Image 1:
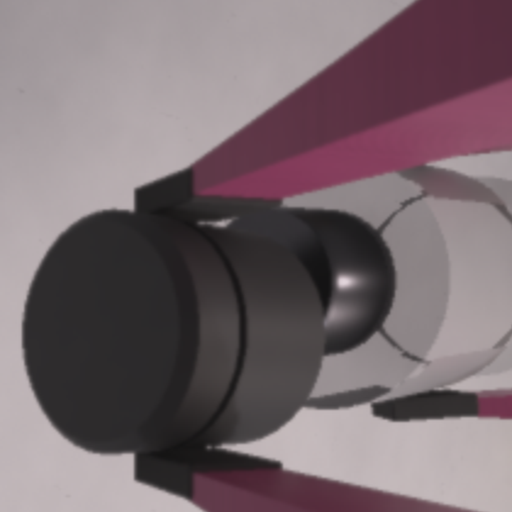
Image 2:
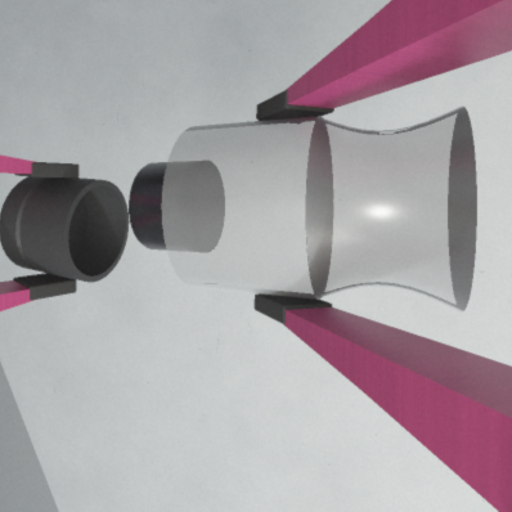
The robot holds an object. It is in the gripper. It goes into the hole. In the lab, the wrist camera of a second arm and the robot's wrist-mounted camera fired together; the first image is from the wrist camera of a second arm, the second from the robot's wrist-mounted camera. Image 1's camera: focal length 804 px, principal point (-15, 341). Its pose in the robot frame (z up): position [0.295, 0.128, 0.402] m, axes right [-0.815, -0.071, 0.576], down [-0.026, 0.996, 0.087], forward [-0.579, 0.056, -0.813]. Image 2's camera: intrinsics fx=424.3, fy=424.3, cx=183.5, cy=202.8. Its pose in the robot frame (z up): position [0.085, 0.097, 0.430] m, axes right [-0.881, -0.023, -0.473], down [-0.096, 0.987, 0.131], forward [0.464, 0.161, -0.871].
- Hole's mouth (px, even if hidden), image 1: (225, 337)
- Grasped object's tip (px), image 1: (261, 285)
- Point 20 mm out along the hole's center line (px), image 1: (292, 340)
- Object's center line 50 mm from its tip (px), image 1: (390, 280)
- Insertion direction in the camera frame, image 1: [-0.80, -0.02, -0.60]
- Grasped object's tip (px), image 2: (151, 206)
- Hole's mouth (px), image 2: (99, 231)
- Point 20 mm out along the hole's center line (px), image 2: (147, 238)
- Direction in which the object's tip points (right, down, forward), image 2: [-0.90, 0.00, 0.44]
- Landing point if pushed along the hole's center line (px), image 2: (110, 201)
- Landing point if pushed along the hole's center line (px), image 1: (201, 278)
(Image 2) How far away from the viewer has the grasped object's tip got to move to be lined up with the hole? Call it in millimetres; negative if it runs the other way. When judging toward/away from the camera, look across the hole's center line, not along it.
-4
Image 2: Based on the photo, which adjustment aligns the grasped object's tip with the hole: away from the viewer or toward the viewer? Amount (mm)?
Toward, 4 mm
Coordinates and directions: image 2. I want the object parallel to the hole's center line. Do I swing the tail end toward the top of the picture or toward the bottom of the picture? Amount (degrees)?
Down, 5°
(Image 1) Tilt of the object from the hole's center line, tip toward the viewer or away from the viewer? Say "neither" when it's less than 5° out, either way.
neither
